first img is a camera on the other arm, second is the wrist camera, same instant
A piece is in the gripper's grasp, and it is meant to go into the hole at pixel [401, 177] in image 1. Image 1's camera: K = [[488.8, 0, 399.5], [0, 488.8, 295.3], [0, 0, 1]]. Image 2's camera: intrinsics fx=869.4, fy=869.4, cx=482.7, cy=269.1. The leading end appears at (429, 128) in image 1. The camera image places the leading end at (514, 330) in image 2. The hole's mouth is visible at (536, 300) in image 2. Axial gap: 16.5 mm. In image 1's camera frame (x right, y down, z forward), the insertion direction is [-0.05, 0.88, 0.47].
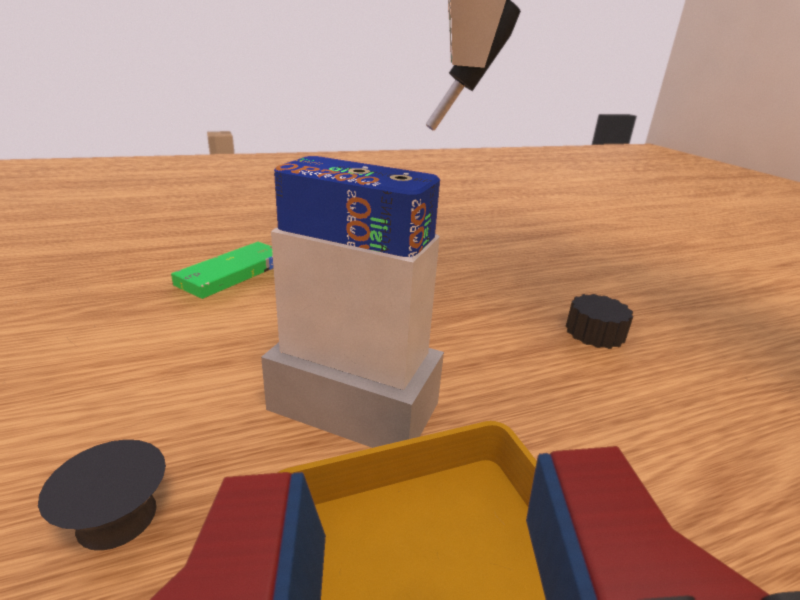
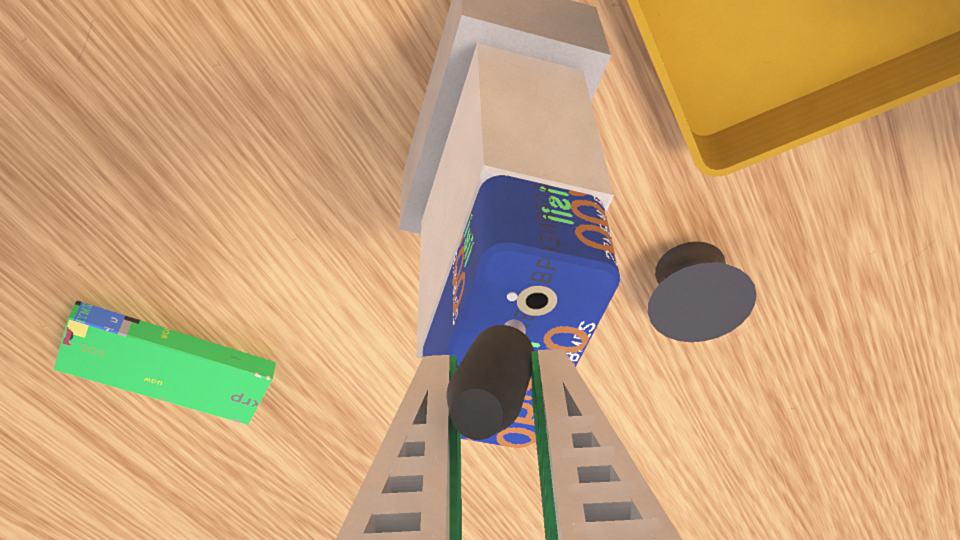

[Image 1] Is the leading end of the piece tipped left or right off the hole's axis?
left

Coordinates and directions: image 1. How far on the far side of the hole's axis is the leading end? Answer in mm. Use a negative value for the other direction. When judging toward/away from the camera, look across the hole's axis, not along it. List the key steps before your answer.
Image 1: leading end at (429, 128), hole at (401, 177)
Image 2: leading end at (514, 330), hole at (536, 300)
Let g be the gap along the axis, d the offset away from image 1's camera, and s the offset to the right in image 1
s ≈ 8.8 mm
In image 1 it looks 17.2 mm out along the axis: 0.97 g + 0.25 d - 0.01 s = 17.2
In image 2 it looks -4.4 mm across the axis (right is positive): -1.0 d + 0.06 s = -4.4
Solving: g = 16.6 mm, d = 4.9 mm
=> 4.9

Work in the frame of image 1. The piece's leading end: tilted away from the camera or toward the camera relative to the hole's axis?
toward

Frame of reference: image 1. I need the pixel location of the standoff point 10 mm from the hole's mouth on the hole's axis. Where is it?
(402, 148)

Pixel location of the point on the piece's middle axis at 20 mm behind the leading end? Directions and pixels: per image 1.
(464, 76)

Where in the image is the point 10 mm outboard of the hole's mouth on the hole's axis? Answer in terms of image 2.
(541, 337)

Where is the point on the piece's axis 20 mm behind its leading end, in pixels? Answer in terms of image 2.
(501, 360)

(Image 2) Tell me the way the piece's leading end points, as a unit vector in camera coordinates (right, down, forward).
[0.14, -0.16, 0.98]

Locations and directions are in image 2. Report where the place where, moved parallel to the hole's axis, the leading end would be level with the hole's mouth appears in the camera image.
(509, 268)

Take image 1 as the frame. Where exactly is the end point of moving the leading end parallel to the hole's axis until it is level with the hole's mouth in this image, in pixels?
(425, 175)
